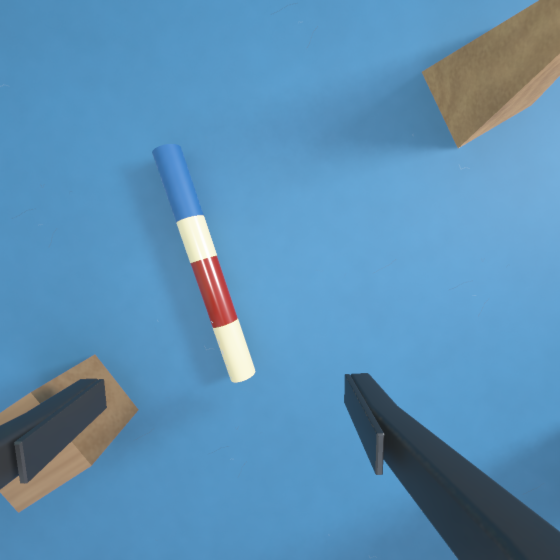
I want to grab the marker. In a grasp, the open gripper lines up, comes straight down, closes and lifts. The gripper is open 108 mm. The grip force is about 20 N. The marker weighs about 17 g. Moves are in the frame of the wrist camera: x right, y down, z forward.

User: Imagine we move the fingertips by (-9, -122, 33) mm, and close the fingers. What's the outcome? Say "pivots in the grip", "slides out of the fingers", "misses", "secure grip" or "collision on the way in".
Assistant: secure grip

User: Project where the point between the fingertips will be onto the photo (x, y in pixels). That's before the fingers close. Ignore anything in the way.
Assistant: (221, 155)

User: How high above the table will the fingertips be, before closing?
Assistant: 6 mm
